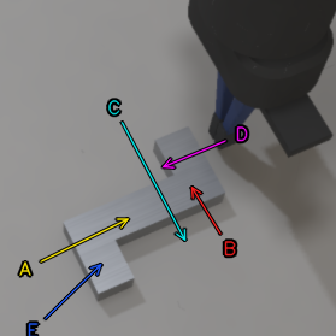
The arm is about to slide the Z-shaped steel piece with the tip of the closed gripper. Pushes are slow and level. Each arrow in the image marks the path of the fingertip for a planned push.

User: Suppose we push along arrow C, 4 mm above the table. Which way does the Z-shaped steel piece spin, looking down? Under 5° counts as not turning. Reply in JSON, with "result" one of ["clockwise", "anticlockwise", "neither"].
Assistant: {"result": "clockwise"}
